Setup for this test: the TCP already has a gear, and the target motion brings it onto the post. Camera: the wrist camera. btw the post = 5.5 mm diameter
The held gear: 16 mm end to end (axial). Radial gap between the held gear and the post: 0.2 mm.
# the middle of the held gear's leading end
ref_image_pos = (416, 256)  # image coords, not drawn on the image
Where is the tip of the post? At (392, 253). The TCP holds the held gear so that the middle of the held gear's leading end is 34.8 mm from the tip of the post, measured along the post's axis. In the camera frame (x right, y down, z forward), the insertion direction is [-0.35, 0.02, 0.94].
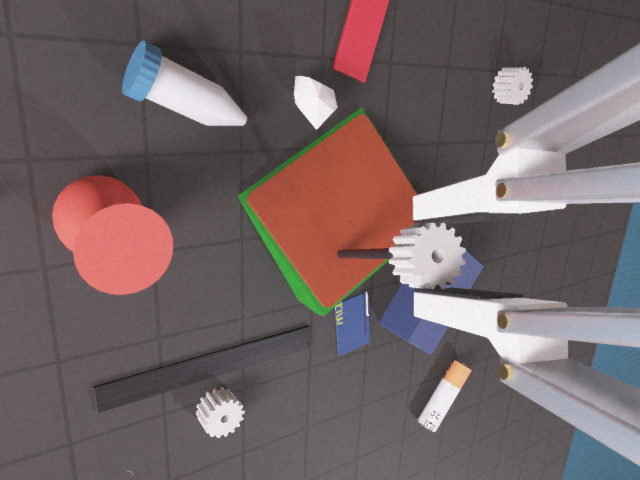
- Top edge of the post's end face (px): (392, 247)
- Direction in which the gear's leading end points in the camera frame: [-0.35, 0.02, 0.94]
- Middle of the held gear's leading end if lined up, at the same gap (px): (432, 252)
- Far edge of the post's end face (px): (397, 253)
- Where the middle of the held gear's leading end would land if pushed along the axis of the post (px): (378, 256)
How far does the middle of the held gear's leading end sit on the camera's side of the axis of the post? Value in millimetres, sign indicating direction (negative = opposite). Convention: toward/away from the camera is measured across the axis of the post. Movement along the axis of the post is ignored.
+8.0
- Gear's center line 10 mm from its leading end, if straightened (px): (429, 255)
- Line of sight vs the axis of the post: 29 degrees
